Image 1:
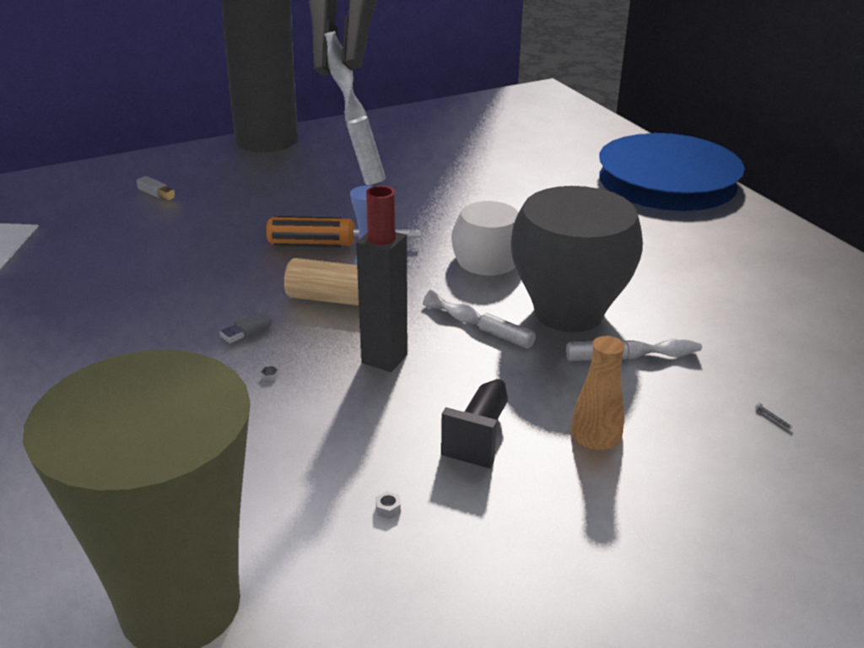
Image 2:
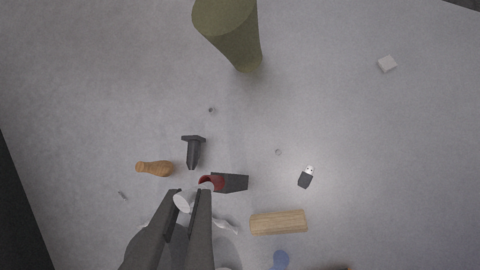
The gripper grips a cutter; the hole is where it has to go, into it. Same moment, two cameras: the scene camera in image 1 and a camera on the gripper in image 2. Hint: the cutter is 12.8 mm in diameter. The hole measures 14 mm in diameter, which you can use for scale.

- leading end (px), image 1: (376, 182)
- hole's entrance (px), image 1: (380, 191)
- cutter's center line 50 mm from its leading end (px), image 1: (350, 100)
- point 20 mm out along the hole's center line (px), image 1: (379, 160)
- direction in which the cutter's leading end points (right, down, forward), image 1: [0.27, 0.88, 0.40]
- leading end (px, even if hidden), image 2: (208, 187)
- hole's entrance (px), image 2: (205, 183)
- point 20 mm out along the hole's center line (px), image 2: (195, 183)
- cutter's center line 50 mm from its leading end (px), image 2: (197, 194)
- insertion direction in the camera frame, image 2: [0.31, 0.21, 0.93]
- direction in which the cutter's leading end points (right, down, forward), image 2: [0.00, 0.17, 0.98]
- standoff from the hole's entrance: 3 mm
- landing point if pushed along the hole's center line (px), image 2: (209, 187)
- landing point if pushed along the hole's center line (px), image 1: (376, 187)
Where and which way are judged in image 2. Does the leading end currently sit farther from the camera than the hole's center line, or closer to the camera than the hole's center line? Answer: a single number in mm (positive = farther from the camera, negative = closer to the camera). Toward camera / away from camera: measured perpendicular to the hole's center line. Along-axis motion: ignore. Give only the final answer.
-4
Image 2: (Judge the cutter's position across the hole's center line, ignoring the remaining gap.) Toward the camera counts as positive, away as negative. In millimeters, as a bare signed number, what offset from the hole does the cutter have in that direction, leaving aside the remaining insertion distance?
4
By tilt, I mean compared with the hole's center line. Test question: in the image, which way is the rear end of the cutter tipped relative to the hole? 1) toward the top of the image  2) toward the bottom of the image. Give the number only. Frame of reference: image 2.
2
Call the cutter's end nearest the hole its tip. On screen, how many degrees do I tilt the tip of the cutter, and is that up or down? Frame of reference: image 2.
4°, down
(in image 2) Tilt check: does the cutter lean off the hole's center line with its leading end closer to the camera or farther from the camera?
farther
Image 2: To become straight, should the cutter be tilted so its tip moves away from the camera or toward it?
It should be tilted so its tip moves toward the camera.
